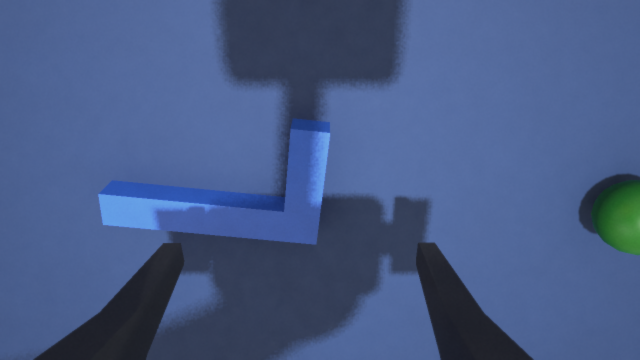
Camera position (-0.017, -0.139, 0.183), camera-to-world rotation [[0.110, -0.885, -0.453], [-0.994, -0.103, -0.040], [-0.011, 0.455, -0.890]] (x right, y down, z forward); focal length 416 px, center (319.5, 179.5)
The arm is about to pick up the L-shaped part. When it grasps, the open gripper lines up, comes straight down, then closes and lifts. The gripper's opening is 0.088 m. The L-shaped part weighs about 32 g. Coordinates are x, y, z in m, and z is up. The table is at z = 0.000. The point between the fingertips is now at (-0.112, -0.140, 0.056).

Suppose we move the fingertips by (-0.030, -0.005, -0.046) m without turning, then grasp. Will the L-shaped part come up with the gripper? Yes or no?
No

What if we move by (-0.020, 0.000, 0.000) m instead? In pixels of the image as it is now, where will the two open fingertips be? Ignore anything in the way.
(184, 292) and (406, 292)

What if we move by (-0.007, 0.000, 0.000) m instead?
(183, 266) and (412, 266)

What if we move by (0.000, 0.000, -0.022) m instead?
(198, 220) and (406, 219)

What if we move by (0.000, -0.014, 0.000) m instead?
(219, 255) and (452, 255)

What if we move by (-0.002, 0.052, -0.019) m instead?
(69, 215) and (281, 214)

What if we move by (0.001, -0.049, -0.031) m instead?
(313, 217) and (511, 217)

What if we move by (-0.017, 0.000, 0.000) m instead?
(184, 286) and (407, 286)
